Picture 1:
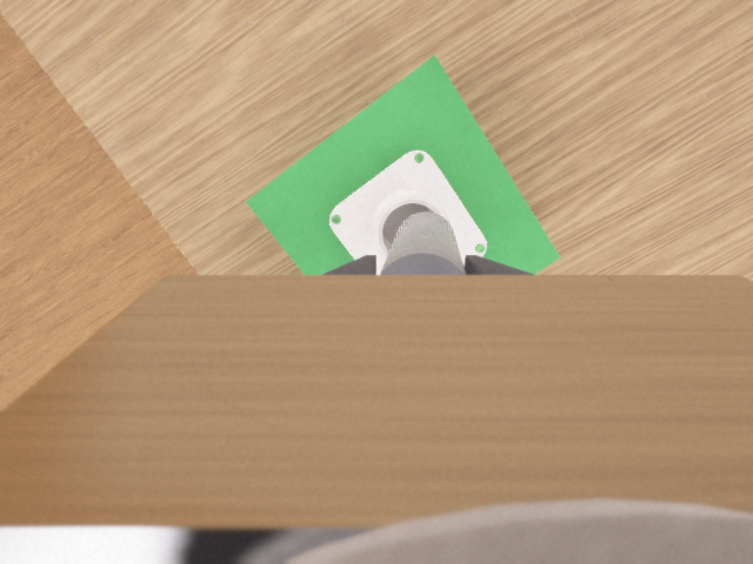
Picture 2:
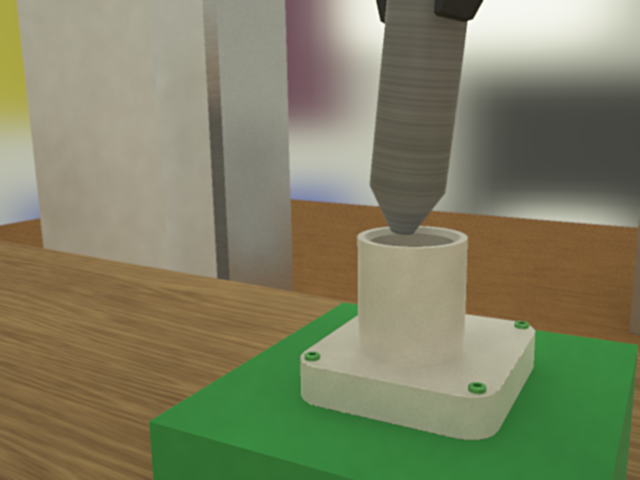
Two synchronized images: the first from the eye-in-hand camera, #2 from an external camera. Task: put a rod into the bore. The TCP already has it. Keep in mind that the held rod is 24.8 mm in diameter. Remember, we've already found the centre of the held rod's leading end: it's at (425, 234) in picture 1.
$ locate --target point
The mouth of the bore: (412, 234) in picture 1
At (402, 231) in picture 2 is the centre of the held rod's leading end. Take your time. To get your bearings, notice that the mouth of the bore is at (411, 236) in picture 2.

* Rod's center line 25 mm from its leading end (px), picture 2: (410, 157)
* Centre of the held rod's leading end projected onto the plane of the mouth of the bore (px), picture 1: (425, 234)
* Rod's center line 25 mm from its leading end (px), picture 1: (424, 246)
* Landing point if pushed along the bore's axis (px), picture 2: (402, 233)
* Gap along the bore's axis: 1 mm
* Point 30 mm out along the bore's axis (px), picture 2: (413, 143)
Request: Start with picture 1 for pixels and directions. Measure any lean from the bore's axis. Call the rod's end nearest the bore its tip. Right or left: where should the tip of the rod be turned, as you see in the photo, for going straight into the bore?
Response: left
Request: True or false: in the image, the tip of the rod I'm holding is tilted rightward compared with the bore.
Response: True
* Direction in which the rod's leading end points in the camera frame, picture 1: [0.11, -0.29, 0.95]
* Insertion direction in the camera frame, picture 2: [0.02, 0.98, 0.21]
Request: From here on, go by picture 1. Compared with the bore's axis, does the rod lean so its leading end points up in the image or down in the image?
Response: Up
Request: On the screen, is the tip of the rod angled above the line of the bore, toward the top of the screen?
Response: Yes
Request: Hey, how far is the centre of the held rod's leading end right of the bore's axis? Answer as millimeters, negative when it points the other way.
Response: 6
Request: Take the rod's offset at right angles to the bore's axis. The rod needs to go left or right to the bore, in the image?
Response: Left
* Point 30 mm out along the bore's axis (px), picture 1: (419, 246)
